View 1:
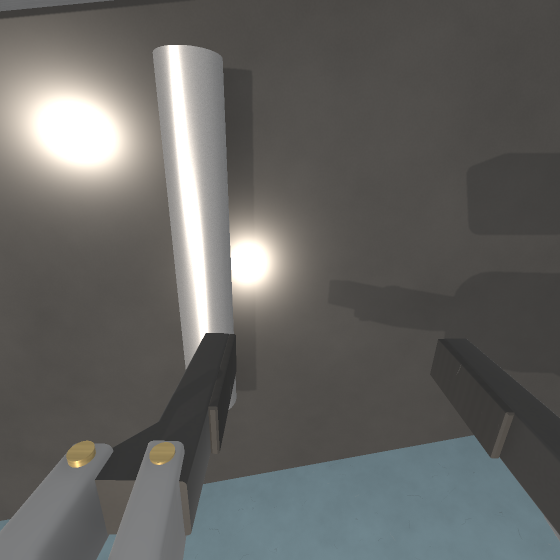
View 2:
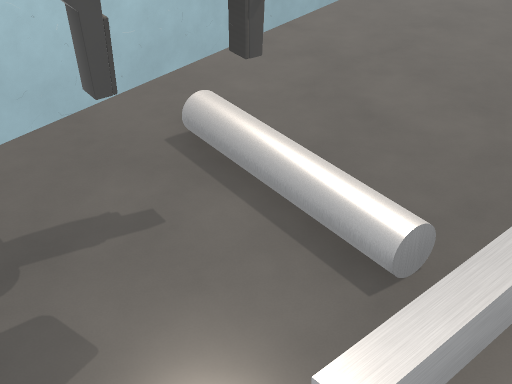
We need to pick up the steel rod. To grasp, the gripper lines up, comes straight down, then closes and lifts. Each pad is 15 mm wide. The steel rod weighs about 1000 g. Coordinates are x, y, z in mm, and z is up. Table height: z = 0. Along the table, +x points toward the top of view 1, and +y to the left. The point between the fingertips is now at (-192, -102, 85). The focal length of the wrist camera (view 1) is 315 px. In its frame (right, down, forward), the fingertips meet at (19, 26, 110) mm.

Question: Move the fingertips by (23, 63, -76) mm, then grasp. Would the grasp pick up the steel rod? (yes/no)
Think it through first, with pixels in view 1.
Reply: Open fingertips: (136, 239) and (262, 243)
Their height above the table: 9 mm
Way in: clear.
The fingers overlap it by 21 mm from their tips.
Width at the pads: 29 mm
Once gripped, the pads press on it head-on.
Weight: about 1000 g
Center of mass: (203, 259), 9 mm horizontally from the middle of where it's gripped
The pads can hold that.
Answer: yes
